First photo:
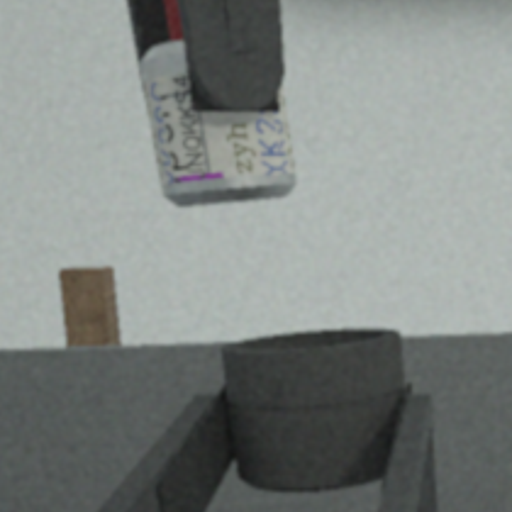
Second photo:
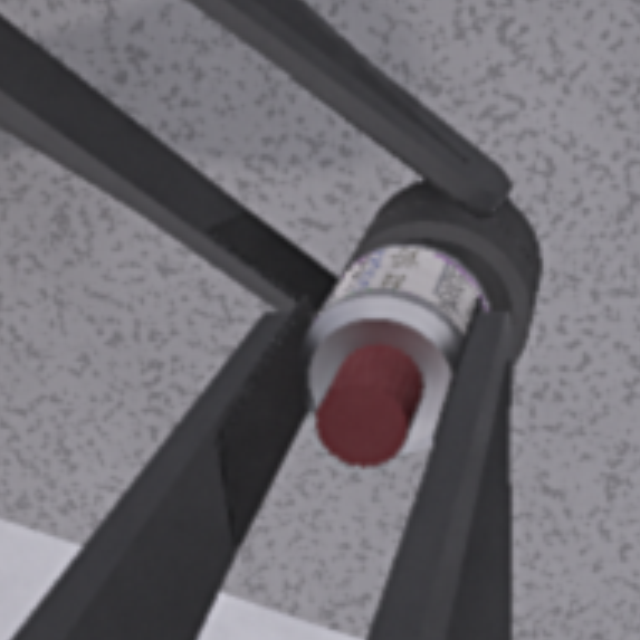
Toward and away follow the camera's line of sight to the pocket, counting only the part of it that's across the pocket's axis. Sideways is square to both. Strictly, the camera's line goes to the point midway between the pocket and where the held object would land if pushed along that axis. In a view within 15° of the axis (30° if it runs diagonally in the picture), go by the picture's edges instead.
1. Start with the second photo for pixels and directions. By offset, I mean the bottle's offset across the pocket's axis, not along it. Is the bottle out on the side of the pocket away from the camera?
No

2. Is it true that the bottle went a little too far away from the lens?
No

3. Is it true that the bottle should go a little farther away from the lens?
Yes

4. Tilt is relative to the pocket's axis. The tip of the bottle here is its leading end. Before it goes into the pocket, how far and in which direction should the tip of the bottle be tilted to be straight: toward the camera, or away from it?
2° toward the camera

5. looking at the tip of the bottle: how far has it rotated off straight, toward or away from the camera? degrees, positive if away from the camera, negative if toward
+2°

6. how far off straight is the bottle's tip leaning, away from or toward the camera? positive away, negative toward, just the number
+2°
